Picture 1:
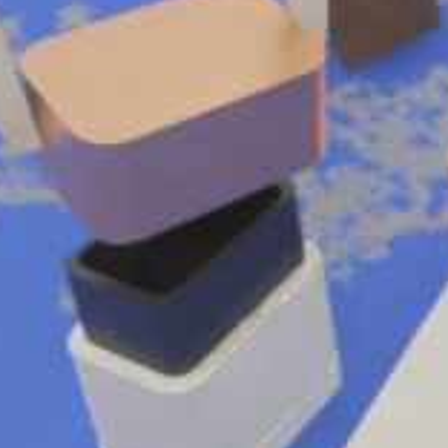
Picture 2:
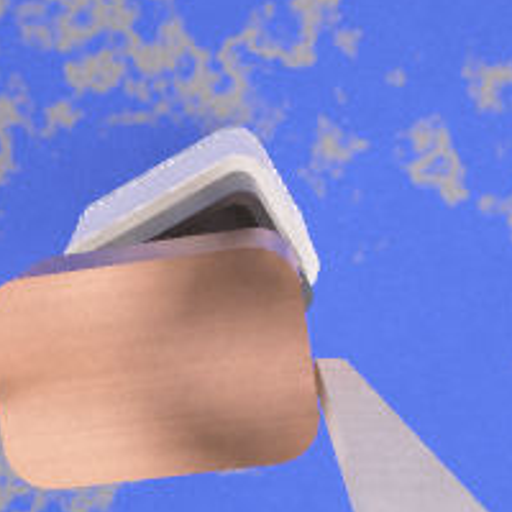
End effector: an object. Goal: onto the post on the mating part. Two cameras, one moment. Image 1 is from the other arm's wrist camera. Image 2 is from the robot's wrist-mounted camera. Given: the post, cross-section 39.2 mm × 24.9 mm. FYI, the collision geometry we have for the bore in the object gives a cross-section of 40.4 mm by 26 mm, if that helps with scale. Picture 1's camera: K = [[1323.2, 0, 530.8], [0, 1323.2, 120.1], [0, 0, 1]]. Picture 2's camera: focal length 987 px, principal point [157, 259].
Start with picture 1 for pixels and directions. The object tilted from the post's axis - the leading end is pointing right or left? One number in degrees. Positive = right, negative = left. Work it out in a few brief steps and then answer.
Leading end at [184, 154]
20 mm back along its center line: [176, 64]
If it were straight, that would be at [163, 59]
The difference has a component of 11.7 px right
At about 6.09 px/mm, that's 11.7 / 6.09 = 1.9 mm
Its rear end leans asin(1.9 / 20) = 5° that way, so its leading end points left
=> -5
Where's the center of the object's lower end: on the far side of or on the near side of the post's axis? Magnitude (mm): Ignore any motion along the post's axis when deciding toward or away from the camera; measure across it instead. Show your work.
Picture 1: leading end at [184, 154], post at [183, 223]
Picture 2: leading end at [165, 336], post at [186, 298]
Let g be the gap along the axis, d the offset away from picture 1's camera, and s the offset to the right in picture 1
s ≈ 2.8 mm
In picture 1 it looks 12.1 mm out along the axis: 0.8 g + 0.6 d = 12.1
In picture 2 it looks 6.2 mm out along the axis: 0.32 g + 0.94 d - 0.14 s = 6.2
Solving: g = 13.2 mm, d = 2.5 mm
=> Far side, 2.5 mm
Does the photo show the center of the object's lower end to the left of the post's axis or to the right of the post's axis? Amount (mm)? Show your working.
Leading end at [184, 154], post at [183, 223]
Gap along the axis ≈ 13.2 mm
Pushed straight on, it lands at [197, 212]
Its miss has a component of 16.0 px right
Scale that way ≈ 5.65 px/mm
Offset = 16.0 / 5.65 = 2.8 mm
=> Right, 2.8 mm
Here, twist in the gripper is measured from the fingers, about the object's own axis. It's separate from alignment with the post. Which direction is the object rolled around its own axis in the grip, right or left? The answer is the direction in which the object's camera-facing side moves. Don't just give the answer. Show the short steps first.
Across its leading end, its midline runs from [62, 202] to [293, 111]
Square in the fingers, that would run from [55, 189] to [302, 121]
So it's rolled about 9° right
=> Right
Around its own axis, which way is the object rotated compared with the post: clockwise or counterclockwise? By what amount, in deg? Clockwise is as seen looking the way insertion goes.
Clockwise, 21 deg
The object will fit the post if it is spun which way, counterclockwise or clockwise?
counterclockwise
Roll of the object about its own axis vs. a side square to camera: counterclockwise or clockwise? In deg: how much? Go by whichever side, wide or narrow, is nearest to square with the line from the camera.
Counterclockwise, 26 deg
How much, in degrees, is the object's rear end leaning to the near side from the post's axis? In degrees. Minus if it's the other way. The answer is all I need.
7
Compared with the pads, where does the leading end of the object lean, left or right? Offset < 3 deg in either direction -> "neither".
Left
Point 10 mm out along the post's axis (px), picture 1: [173, 180]
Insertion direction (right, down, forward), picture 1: [0.03, 0.82, 0.57]
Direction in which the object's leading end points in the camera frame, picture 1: [-0.10, 0.77, 0.63]
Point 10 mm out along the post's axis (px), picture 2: [185, 318]
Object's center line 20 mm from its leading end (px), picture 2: [149, 368]
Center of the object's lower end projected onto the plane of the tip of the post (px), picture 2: [167, 309]
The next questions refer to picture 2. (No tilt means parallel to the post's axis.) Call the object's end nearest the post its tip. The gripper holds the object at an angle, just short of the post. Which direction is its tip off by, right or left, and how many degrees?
Right, 5 degrees
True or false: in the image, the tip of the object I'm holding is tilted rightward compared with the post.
True
